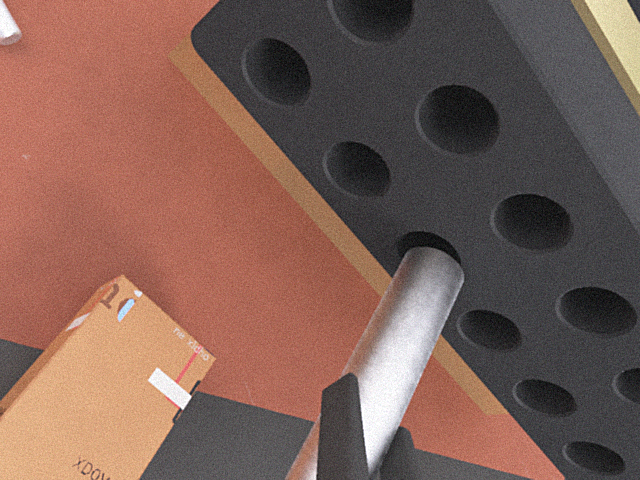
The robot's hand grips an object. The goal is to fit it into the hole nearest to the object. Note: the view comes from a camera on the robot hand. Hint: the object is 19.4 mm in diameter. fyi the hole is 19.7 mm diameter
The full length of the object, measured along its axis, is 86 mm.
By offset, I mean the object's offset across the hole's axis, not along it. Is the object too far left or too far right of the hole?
right
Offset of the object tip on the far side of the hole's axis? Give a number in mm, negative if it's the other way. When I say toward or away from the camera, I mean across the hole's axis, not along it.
2.6
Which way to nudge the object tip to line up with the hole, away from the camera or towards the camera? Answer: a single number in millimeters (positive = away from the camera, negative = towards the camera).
-2.6
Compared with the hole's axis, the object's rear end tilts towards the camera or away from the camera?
away
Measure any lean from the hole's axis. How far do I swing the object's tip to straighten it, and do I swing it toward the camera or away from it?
5°, away from the camera
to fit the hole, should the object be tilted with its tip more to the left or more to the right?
left
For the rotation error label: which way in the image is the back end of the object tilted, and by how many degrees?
Left, 2°
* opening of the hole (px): (426, 256)
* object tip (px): (433, 268)
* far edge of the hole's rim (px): (418, 275)
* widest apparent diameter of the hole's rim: 65 px
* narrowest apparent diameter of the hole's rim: 43 px
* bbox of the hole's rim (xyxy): [396, 232, 458, 279]
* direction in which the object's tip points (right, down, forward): [0.46, -0.70, 0.55]
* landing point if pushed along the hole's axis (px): (434, 266)
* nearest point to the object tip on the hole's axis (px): (425, 259)
